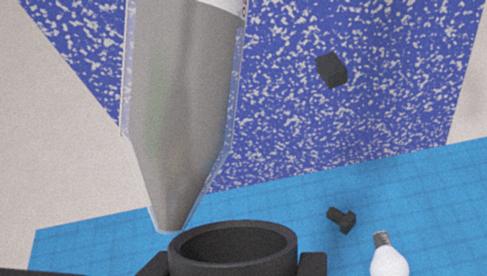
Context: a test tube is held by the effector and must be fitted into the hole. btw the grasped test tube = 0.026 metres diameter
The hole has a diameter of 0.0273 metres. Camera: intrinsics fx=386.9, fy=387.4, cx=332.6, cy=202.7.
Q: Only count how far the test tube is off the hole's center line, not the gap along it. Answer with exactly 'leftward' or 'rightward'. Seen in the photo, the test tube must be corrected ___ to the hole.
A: rightward

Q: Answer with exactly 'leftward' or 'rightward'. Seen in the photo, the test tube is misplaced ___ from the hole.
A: leftward

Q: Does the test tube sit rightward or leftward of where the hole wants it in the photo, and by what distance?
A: Leftward, 15.9 mm

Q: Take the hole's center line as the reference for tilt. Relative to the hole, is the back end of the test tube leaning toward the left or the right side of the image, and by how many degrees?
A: Toward the right side, 9.8 degrees

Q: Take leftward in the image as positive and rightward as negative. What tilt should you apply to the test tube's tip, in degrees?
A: -9.8°

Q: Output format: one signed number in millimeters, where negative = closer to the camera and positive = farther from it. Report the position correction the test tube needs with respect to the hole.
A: -5.6
